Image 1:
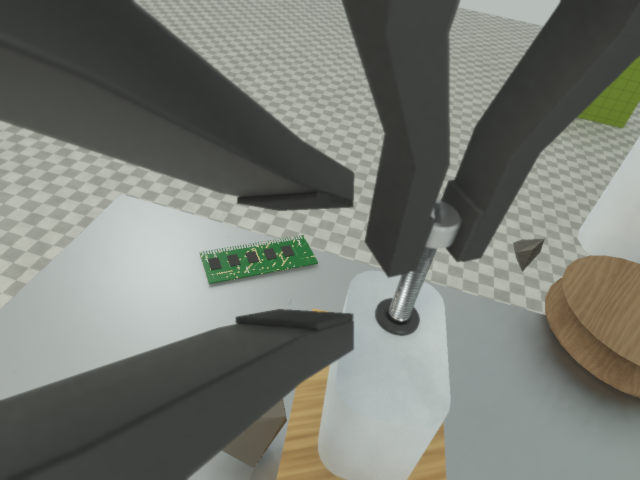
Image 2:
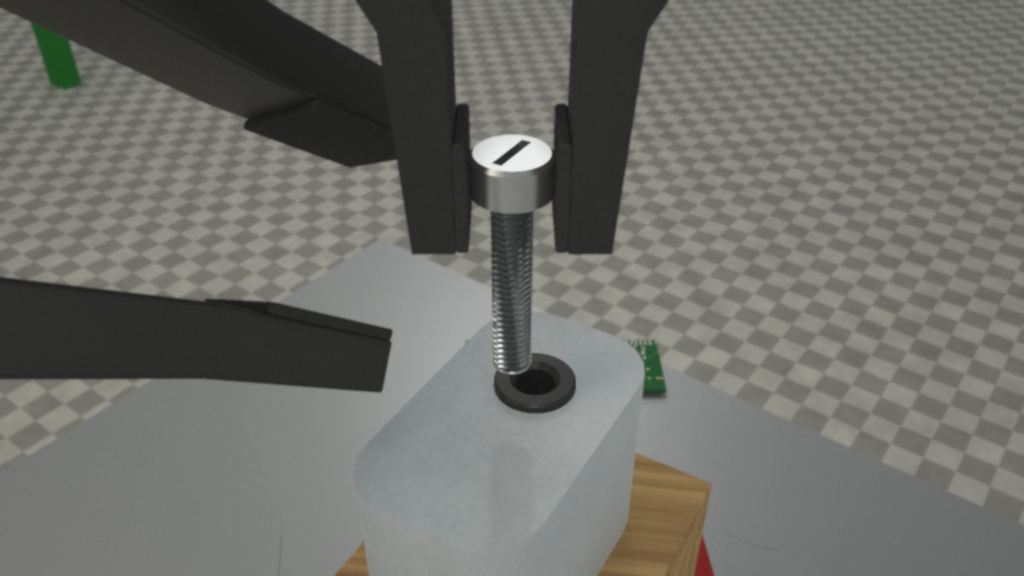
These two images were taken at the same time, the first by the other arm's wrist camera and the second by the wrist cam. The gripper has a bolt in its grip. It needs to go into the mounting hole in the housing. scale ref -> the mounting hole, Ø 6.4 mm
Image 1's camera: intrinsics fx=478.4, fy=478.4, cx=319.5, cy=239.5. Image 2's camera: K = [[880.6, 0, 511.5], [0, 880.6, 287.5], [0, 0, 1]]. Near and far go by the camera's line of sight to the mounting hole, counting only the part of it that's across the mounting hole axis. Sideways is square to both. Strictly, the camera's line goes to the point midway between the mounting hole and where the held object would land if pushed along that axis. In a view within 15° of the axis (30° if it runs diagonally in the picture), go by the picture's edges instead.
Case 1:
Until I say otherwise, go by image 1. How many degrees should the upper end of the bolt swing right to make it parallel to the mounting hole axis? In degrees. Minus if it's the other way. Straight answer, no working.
0.0
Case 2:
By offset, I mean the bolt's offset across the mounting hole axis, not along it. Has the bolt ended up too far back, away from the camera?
No
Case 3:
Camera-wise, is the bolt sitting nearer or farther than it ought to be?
nearer
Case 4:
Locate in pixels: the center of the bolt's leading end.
[399, 312]
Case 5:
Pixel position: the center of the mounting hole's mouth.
[398, 314]
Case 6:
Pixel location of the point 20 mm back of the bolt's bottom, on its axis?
[418, 261]
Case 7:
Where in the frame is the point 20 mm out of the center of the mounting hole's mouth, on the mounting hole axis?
[416, 266]
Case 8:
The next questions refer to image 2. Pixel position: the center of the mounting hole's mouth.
[534, 377]
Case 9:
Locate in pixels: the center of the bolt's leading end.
[511, 362]
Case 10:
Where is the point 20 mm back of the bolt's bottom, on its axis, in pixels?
[511, 252]
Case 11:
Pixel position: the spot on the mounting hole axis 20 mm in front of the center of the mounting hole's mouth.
[537, 275]
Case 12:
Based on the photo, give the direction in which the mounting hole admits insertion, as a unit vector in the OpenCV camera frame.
[0.00, 0.81, 0.58]
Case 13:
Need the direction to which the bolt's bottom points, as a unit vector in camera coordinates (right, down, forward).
[0.00, 0.81, 0.58]
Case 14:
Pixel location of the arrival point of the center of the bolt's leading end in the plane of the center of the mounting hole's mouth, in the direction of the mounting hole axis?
[511, 394]
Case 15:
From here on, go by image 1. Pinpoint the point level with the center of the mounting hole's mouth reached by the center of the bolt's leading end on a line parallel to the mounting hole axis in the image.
[393, 327]
